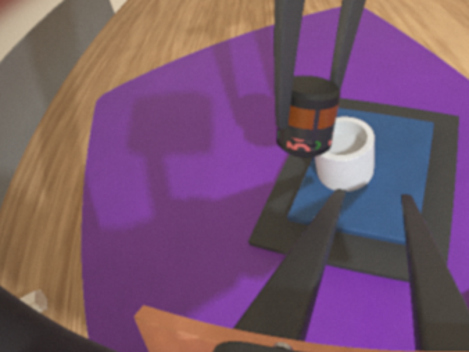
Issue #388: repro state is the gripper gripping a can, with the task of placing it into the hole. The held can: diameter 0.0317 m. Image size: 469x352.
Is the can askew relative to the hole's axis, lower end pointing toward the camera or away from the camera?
Toward
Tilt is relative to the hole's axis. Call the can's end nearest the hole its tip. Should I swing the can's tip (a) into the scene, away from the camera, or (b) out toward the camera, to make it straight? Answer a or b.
a
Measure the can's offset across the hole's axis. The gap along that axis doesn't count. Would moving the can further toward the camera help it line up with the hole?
No
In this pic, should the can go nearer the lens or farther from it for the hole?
Farther
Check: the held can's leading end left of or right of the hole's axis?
Left
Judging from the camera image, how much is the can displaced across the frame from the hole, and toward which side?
24 mm toward the left
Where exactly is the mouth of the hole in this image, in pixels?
[342, 137]
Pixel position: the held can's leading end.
[303, 144]
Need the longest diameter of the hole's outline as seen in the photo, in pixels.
49 px
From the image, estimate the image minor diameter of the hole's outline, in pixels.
34 px
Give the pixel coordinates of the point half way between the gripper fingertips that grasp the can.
[307, 117]
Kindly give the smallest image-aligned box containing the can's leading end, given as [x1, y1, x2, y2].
[279, 132, 327, 157]
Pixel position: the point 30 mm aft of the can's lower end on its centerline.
[309, 95]
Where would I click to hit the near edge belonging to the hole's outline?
[346, 154]
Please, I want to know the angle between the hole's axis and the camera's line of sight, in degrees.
46°
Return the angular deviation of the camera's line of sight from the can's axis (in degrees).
59°
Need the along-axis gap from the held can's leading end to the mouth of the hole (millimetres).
24 mm
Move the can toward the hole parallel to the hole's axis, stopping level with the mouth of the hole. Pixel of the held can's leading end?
[309, 171]
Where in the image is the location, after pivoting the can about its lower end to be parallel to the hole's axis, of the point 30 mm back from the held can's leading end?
[295, 102]
